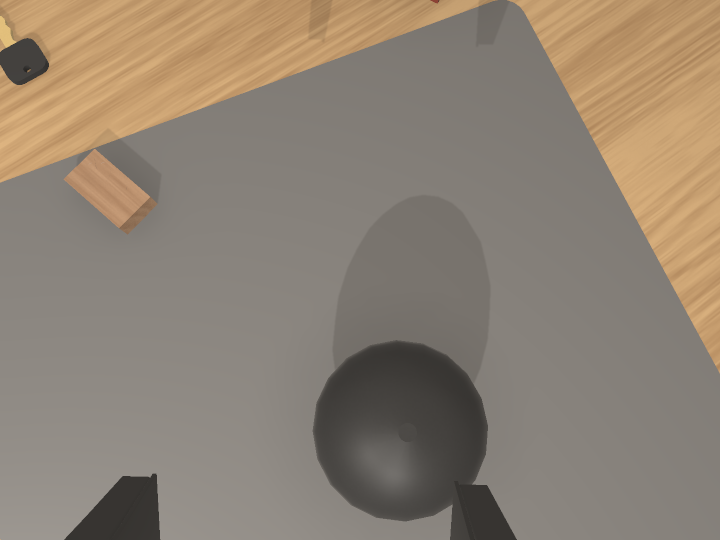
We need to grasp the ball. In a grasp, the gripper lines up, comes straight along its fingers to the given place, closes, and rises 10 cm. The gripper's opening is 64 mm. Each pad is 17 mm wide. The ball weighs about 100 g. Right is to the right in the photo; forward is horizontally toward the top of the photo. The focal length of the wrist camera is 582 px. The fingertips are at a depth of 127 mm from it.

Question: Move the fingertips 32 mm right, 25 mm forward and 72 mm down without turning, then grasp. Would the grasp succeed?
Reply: No.

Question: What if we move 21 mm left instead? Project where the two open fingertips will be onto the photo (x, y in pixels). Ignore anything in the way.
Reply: (63, 507) and (357, 514)

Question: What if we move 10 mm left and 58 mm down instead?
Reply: (187, 474) and (390, 479)

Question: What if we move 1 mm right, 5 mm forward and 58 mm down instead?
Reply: (223, 457) and (424, 462)
